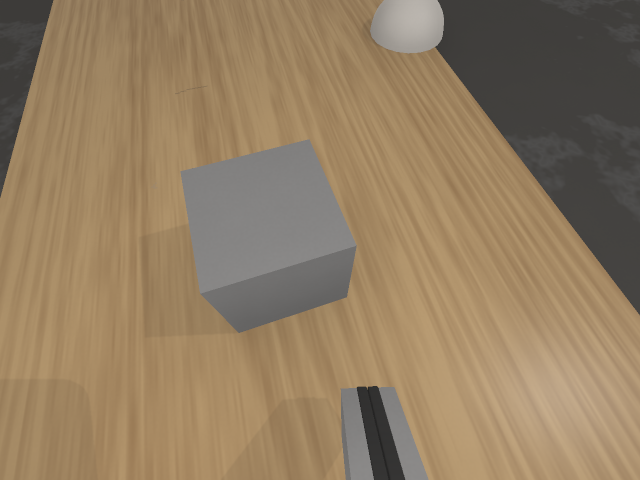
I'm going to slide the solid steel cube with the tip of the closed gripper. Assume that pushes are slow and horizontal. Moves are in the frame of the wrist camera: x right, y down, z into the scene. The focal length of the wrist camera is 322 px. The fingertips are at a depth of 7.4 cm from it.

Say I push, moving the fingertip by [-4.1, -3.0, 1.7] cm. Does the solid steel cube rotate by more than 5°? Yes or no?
Yes
